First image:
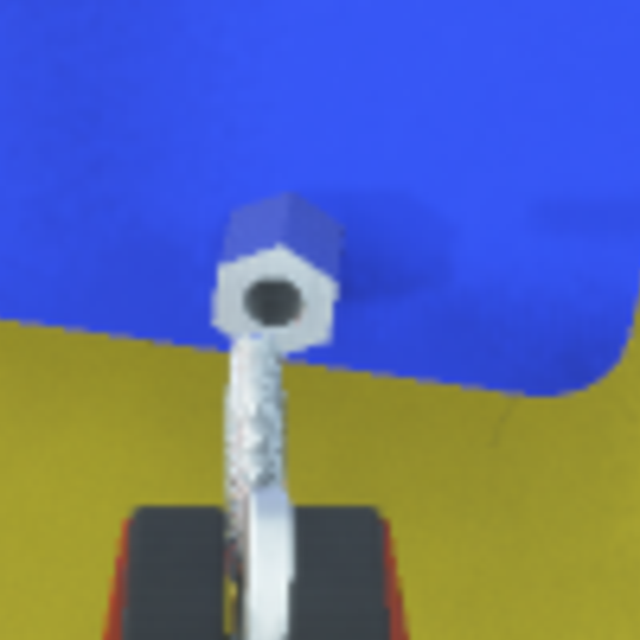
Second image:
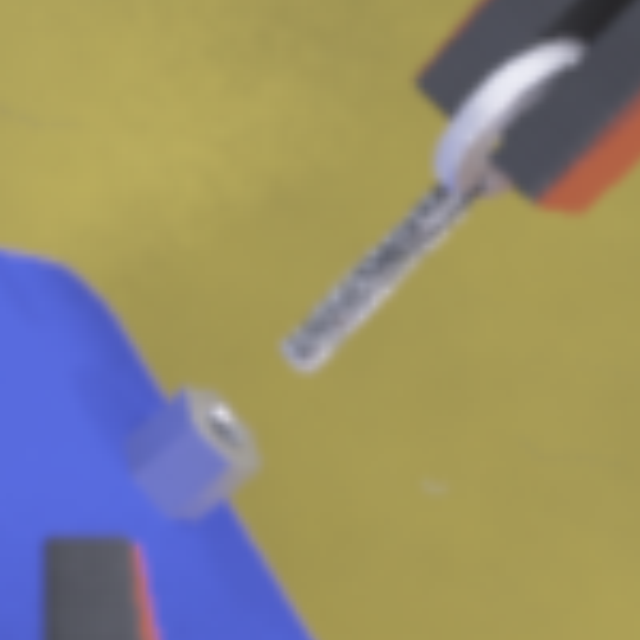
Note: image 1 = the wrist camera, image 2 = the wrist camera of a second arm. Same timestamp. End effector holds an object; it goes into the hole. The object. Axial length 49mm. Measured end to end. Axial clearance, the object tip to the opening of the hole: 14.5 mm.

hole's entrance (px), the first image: x=274, y=303
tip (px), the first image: x=256, y=354
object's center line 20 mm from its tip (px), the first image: x=256, y=486
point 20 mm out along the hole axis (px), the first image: x=253, y=421
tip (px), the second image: x=296, y=357
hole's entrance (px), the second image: x=223, y=427
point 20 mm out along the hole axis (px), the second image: x=341, y=327
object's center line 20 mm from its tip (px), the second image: x=411, y=237
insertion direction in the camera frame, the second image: [-0.66, 0.63, 0.40]
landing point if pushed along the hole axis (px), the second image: x=210, y=430
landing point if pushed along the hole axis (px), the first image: x=271, y=272
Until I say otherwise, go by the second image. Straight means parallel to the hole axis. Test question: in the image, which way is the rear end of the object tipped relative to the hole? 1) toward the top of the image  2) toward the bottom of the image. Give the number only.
1
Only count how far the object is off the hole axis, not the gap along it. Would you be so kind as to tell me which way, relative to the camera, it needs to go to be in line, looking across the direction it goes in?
Away from the camera
